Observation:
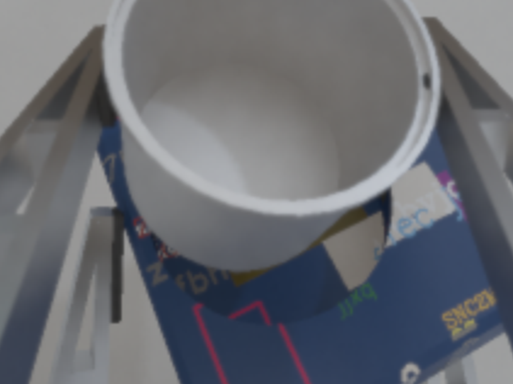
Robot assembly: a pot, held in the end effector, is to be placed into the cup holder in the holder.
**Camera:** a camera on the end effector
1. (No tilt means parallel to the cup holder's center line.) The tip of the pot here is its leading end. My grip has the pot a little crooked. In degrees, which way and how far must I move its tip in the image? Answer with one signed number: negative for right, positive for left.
-12°
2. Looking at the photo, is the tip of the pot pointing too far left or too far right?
It's pointing too far left.
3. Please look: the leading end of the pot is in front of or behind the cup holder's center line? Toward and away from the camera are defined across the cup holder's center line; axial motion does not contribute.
behind
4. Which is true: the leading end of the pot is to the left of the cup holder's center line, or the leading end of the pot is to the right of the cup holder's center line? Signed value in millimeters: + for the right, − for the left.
-6.0
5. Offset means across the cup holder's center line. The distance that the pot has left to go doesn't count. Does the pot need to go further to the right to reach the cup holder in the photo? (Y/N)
Y
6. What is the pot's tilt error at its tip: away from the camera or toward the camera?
The tip is off by 3° away from the camera.
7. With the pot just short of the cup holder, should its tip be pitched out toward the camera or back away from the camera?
Out toward the camera
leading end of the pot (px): (236, 155)
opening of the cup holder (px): (269, 191)
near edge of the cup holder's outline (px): (279, 324)
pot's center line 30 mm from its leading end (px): (266, 75)
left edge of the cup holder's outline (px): (146, 200)
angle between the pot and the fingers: 66°
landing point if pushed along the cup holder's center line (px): (238, 180)
